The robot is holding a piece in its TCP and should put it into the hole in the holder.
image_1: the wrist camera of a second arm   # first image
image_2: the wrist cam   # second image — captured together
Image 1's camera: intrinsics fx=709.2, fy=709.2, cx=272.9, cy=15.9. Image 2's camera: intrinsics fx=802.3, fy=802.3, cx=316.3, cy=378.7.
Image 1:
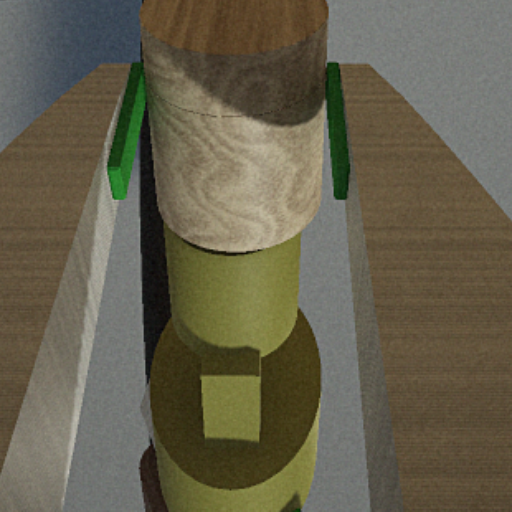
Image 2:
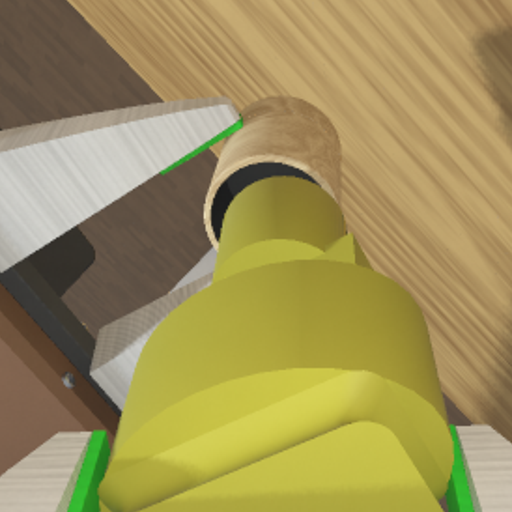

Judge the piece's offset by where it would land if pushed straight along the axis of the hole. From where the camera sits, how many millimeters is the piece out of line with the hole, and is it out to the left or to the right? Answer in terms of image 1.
1.5 mm, to the left

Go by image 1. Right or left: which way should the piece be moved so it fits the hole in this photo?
right

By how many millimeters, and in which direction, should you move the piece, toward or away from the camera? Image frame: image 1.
3.3 mm toward the camera

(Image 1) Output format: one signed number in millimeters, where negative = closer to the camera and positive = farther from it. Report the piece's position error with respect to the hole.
3.3

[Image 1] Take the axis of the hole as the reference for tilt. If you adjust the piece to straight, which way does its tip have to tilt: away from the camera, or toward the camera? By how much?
Away from the camera, 2.4 degrees

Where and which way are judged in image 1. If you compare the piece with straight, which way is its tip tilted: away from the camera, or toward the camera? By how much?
Toward the camera, 2.4 degrees
